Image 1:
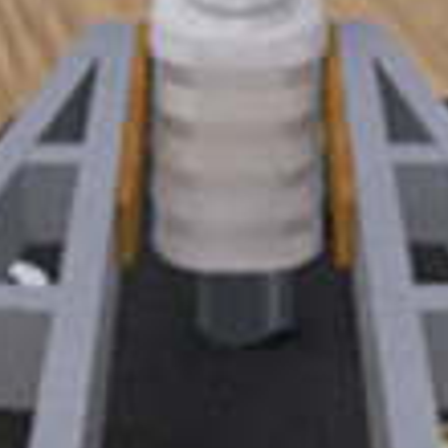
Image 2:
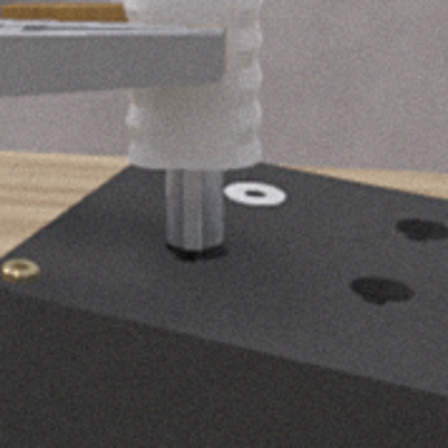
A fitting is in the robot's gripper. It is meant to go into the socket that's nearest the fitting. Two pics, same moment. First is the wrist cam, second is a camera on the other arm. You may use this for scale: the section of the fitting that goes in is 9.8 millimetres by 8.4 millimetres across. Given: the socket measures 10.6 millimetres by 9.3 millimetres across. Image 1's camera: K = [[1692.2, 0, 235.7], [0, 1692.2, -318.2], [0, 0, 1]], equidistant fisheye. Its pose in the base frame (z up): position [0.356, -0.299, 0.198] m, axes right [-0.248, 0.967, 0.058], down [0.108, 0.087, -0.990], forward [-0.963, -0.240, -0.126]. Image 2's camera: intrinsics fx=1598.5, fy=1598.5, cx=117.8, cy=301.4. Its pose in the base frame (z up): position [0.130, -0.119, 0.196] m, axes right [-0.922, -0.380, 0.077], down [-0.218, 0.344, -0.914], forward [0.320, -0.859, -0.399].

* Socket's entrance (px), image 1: [251, 327]
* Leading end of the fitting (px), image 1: [237, 323]
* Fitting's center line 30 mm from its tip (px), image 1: [237, 76]
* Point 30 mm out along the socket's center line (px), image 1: [269, 69]
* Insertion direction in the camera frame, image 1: [-0.06, 0.99, 0.13]
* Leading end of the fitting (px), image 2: [195, 240]
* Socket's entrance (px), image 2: [196, 248]
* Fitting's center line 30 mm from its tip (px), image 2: [194, 41]
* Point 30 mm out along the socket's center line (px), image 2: [217, 52]
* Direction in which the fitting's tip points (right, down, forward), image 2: [0.02, 0.94, 0.33]
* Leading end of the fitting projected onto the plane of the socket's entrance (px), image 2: [194, 244]
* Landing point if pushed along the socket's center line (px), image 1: [237, 329]
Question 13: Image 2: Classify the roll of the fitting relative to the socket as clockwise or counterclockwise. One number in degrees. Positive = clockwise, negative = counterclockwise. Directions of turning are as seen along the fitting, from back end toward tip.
-14.6
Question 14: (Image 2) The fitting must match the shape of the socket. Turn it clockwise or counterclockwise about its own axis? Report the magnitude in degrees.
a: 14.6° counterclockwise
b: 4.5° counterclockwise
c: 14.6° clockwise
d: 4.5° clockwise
c
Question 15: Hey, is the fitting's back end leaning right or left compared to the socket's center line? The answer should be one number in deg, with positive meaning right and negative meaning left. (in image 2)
-6.0
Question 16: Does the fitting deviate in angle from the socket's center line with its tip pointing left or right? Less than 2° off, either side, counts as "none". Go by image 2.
Right
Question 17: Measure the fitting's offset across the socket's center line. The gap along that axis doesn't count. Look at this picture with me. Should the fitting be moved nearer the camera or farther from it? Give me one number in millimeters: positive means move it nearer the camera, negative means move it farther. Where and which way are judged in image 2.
+1.5 mm
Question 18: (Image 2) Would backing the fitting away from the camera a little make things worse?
Yes
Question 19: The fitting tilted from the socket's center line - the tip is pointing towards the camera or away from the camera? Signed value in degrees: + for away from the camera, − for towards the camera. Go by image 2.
-3.6
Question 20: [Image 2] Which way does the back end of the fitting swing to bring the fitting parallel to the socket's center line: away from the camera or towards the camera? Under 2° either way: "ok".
Towards
